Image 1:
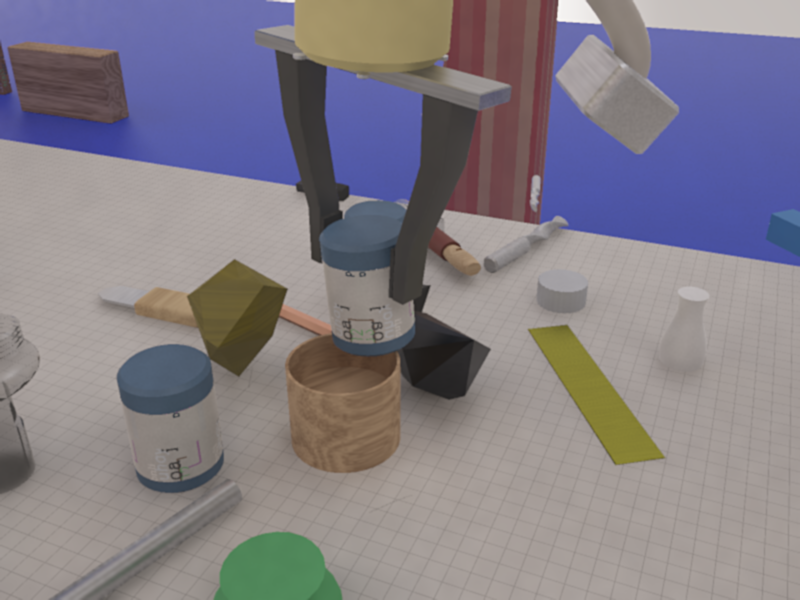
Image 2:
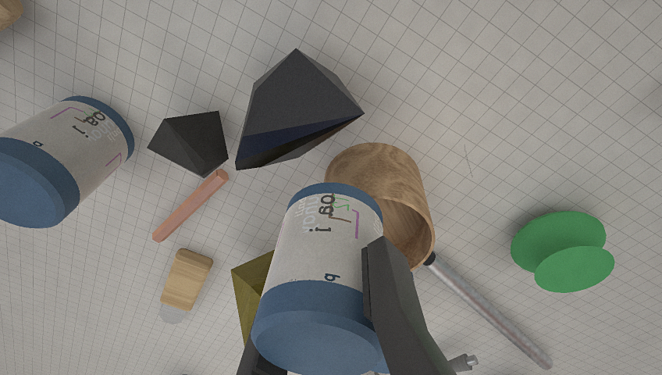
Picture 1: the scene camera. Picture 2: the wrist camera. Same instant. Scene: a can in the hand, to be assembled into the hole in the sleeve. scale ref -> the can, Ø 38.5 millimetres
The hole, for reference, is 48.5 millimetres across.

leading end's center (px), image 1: (374, 337)
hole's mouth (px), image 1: (342, 361)
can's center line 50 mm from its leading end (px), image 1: (364, 238)
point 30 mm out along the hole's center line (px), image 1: (340, 303)
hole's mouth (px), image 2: (374, 242)
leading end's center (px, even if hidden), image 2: (334, 215)
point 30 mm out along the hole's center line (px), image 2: (376, 303)
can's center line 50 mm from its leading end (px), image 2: (318, 339)
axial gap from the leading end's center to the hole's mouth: 1.4 mm
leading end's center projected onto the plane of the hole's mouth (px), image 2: (334, 213)
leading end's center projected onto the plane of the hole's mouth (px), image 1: (374, 339)

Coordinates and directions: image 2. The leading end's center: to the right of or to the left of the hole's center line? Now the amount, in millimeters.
left, 16.7 mm

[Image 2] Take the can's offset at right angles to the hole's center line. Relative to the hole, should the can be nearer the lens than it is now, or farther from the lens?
Farther

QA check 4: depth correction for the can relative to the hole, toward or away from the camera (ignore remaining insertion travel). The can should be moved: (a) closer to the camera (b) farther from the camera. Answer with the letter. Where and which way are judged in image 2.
b

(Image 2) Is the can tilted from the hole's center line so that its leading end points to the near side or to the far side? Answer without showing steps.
near side

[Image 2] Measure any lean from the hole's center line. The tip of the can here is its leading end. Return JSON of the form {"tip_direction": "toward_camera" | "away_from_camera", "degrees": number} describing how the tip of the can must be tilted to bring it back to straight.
{"tip_direction": "away_from_camera", "degrees": 4}

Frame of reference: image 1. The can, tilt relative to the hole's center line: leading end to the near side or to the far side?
near side

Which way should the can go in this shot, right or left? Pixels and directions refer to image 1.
It should go left.
